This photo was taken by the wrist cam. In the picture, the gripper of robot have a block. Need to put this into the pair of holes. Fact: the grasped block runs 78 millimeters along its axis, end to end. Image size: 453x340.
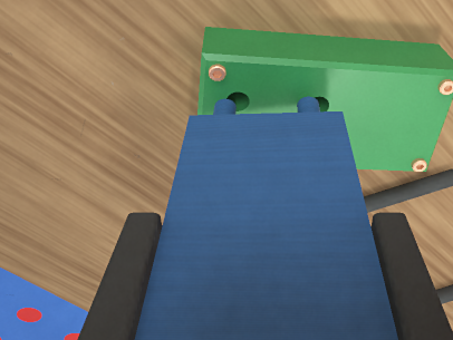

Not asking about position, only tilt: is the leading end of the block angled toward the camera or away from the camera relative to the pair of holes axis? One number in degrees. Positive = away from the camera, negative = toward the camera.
-2

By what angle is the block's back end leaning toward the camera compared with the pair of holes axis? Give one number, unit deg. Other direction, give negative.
-2

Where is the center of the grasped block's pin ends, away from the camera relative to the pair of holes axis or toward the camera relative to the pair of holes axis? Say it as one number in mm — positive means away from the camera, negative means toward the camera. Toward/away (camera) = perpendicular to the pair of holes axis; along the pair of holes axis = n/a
-1.2

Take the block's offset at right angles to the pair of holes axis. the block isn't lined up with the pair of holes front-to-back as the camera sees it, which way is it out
forward, toward the camera

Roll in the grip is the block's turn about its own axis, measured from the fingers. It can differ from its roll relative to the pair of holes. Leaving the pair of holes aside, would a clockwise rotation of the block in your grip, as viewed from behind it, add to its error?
No

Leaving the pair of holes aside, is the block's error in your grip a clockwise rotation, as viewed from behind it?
No

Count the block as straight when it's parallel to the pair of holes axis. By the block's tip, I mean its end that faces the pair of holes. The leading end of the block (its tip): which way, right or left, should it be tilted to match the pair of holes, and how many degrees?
Left, 4°

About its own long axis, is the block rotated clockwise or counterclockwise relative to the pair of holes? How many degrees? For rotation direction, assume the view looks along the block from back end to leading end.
counterclockwise, 9°

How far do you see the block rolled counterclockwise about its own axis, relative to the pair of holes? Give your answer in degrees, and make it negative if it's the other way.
+9

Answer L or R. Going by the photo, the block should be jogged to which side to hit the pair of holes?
R

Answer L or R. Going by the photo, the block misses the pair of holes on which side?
L
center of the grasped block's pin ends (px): (266, 105)
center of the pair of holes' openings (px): (278, 103)
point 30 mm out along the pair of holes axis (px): (289, 172)
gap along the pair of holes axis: 1.4 mm
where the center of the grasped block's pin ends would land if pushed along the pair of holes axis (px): (266, 102)
